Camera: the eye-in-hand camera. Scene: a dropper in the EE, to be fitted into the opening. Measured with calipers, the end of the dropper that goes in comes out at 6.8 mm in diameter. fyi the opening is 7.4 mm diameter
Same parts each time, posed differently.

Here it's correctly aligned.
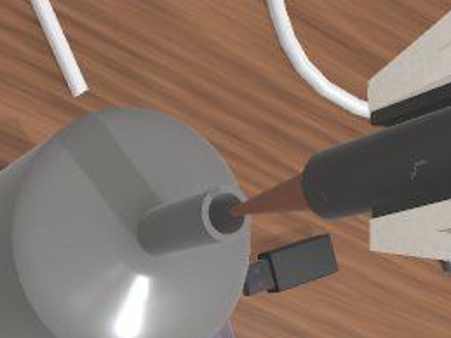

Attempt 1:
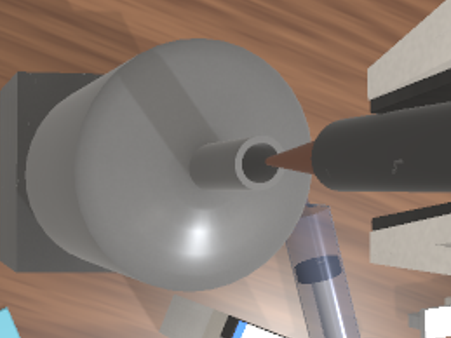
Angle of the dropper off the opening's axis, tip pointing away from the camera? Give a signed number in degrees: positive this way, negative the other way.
0
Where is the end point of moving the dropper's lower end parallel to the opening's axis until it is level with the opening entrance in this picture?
(245, 163)

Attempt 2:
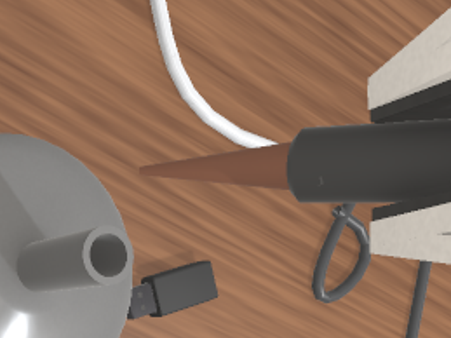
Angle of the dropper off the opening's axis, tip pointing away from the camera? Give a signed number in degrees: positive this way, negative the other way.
-25
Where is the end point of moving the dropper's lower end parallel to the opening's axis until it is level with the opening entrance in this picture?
(106, 182)

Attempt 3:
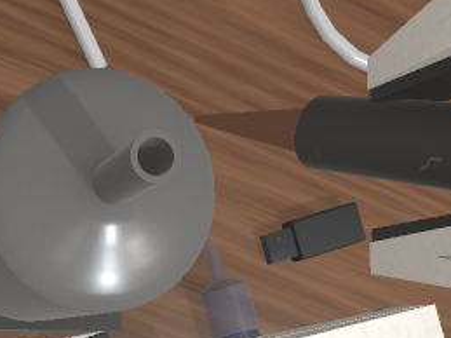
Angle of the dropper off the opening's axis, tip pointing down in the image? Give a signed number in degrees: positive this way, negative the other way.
-17
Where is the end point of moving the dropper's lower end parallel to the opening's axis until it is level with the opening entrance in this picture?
(155, 146)

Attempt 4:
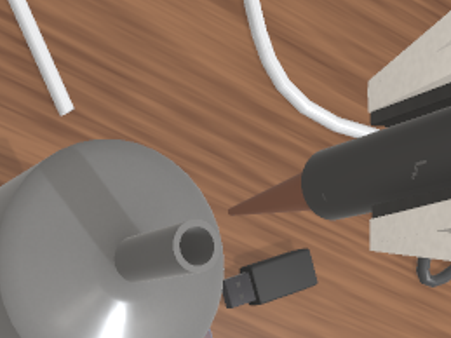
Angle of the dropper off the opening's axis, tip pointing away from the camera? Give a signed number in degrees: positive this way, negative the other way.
0
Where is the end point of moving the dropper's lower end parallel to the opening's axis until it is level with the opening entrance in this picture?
(196, 221)

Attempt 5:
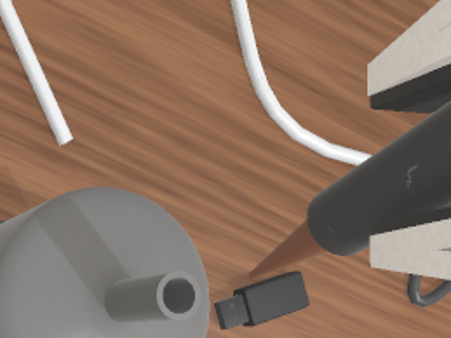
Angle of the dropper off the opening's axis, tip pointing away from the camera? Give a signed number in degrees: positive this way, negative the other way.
3
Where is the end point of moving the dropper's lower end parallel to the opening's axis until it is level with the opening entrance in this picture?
(182, 285)

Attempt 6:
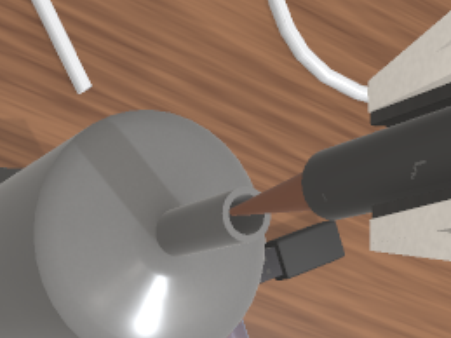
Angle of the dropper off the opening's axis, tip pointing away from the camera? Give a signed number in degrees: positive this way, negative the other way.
0
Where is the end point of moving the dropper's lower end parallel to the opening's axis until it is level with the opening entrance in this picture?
(219, 215)

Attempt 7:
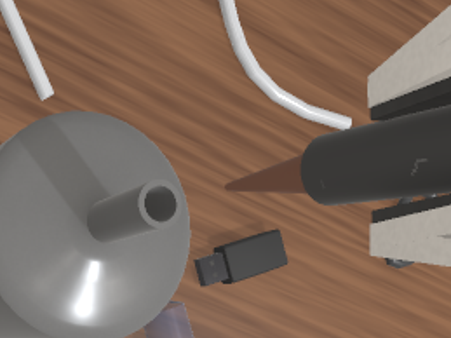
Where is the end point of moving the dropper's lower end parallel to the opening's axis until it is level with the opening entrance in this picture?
(154, 210)
